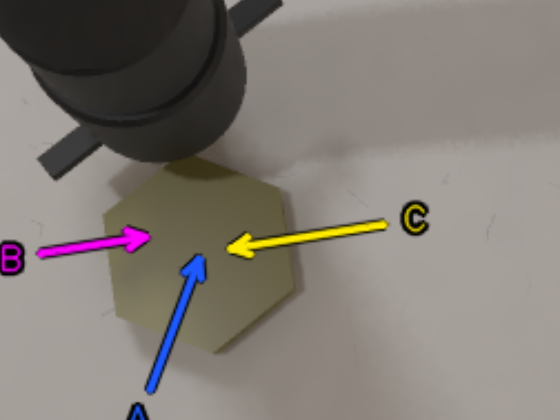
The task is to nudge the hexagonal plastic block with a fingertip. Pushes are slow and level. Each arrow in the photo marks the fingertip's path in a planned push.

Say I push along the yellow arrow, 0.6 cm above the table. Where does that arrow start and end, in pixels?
From [383, 224] to [231, 248]

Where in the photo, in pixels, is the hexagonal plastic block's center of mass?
[200, 253]

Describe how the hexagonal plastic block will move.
It slides along with almost no turn.
